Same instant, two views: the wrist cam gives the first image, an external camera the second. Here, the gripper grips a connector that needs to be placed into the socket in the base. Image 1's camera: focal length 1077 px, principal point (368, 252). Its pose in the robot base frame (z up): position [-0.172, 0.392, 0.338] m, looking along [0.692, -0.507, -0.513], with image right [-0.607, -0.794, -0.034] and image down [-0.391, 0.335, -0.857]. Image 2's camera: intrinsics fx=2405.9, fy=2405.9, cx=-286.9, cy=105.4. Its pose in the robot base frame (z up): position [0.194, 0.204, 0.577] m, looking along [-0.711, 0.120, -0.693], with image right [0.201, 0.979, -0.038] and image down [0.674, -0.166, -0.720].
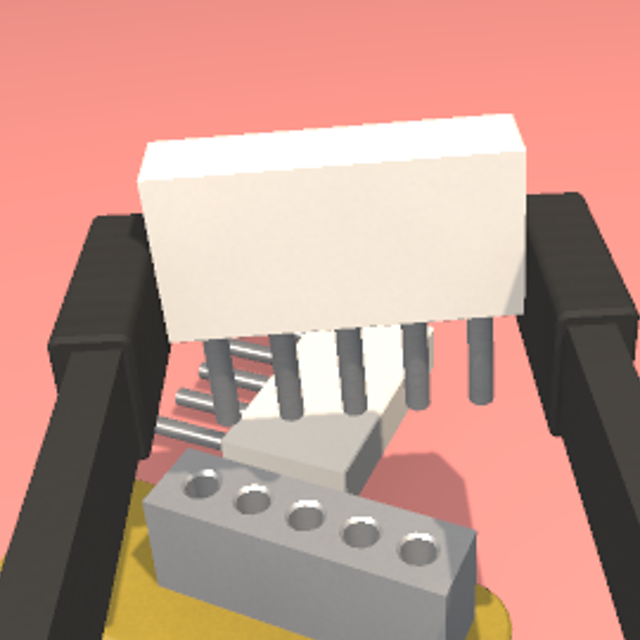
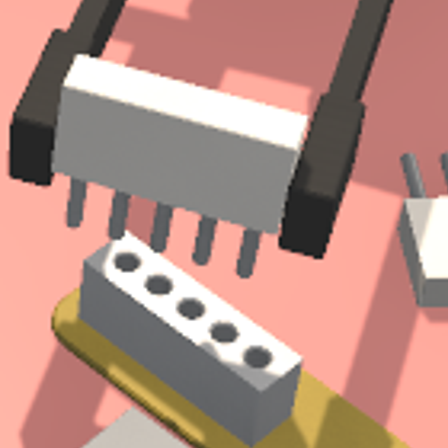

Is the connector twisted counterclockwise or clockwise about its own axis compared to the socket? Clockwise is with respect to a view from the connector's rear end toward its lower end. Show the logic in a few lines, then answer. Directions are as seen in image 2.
Across its lower end, its midline runs from (65, 219) to (252, 274)
Matched to the socket, that would run from (87, 194) to (231, 301)
So it's rolled about 26° counterclockwise
So: Counterclockwise
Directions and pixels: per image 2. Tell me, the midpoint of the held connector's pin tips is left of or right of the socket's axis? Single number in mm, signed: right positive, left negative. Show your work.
Lower end at (157, 246), socket at (190, 308)
Gap along the axis ≈ 16.0 mm
Pushed straight in, it lands at (150, 305)
Its miss has a component of 40.9 px left
Scale that way ≈ 5.45 px/mm
Offset = 40.9 / 5.45 = 7.5 mm
So: -7.5
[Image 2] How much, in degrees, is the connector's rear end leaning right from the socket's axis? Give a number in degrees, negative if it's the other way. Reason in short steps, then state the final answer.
Lower end at (157, 246)
30 mm back along its center line: (179, 129)
If it were straight, that would be at (173, 129)
The difference has a component of 5.9 px right
At about 5.85 px/mm, that's 5.9 / 5.85 = 1.0 mm
Its rear end leans asin(1.0 / 30) = 2° that way, so its lower end points left
So: 2
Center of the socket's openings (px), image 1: (305, 515)
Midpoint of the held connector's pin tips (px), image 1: (355, 407)
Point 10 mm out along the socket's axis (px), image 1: (300, 458)
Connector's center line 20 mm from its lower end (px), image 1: (343, 275)
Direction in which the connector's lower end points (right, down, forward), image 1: [0.06, 0.85, 0.53]
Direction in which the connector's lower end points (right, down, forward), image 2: [0.00, 0.72, 0.69]
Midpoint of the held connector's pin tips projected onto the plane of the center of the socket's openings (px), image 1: (360, 501)
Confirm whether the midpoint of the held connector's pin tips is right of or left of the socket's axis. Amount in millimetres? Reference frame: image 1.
7.3 mm right
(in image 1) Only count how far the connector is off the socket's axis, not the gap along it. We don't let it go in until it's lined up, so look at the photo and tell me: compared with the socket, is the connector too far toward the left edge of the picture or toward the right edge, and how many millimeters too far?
Toward the right edge, 7.3 mm
